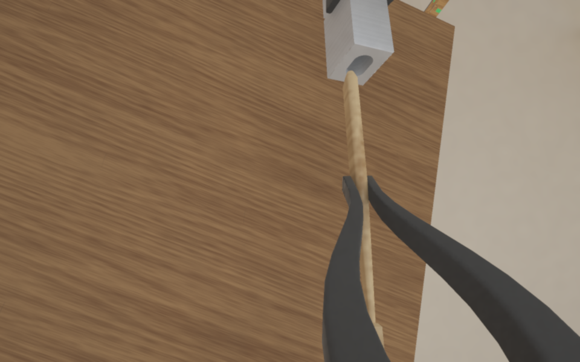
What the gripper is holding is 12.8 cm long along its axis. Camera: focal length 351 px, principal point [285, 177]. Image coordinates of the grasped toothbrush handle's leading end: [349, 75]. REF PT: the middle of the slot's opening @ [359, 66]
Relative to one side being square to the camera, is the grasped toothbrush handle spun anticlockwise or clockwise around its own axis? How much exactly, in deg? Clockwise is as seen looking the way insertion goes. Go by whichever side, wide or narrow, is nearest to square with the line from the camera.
Clockwise, 17°

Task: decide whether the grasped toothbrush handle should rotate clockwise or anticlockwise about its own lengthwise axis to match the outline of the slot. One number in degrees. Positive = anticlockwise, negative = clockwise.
-15

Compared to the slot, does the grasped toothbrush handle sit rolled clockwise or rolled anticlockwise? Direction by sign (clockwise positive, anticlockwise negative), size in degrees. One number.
-15

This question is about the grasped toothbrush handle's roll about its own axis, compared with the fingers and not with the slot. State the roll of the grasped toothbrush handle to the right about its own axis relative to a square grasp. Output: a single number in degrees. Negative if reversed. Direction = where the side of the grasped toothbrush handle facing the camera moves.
+4

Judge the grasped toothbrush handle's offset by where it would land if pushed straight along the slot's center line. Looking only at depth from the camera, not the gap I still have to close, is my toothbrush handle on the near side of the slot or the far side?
It's on the near side.

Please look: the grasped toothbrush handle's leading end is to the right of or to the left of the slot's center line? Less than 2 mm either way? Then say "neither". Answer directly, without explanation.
Left
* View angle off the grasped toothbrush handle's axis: 55°

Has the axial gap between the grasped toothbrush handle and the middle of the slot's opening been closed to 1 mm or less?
No
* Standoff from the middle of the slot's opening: 8.5 mm
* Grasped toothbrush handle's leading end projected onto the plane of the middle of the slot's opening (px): [347, 59]
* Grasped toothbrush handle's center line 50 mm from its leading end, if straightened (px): [358, 181]
